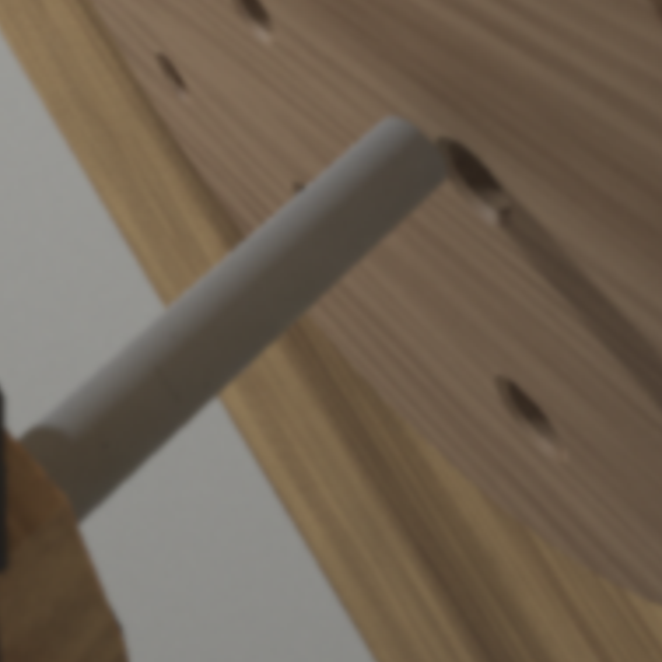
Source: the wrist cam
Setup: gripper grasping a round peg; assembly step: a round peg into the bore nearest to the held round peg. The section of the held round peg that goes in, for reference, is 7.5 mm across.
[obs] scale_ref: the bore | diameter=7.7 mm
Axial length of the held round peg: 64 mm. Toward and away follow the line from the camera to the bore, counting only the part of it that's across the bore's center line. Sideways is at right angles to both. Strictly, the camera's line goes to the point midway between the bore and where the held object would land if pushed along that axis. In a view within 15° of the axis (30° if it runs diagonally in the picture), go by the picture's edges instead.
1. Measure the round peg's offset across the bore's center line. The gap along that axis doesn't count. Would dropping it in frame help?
Yes

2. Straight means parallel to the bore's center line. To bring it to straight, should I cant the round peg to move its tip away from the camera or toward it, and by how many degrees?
Tip toward the camera, 9.7°

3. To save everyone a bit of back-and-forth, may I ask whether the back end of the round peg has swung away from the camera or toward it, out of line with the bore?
Toward

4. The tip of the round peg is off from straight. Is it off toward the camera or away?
away

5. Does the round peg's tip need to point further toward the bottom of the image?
Yes
